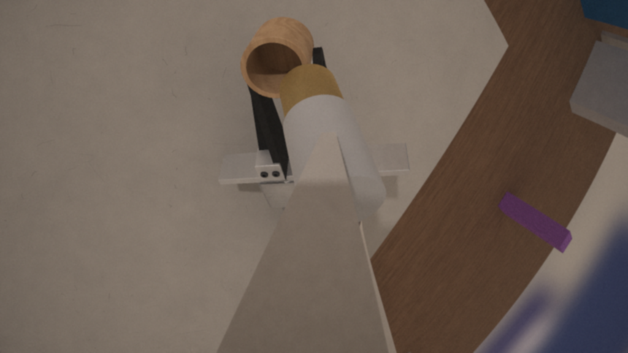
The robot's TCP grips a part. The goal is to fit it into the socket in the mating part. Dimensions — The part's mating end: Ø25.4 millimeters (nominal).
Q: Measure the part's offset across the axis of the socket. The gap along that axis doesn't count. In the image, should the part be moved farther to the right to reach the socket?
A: No
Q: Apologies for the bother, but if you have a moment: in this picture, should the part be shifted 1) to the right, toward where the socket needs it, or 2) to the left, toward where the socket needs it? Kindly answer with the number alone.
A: 2
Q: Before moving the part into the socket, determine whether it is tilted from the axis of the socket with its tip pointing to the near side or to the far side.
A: Near side
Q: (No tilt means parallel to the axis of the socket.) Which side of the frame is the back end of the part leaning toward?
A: Right
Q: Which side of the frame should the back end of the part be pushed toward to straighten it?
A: Left
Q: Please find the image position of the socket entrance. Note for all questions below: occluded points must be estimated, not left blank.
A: [274, 68]
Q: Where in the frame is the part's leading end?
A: [307, 86]
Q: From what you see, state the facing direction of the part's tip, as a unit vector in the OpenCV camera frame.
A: [-0.20, -0.76, 0.61]
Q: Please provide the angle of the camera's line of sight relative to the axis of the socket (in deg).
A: 28 degrees
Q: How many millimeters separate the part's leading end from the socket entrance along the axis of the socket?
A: 6.3 mm
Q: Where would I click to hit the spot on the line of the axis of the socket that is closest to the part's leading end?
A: [271, 75]
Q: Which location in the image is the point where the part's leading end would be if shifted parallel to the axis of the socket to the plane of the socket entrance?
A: [308, 80]
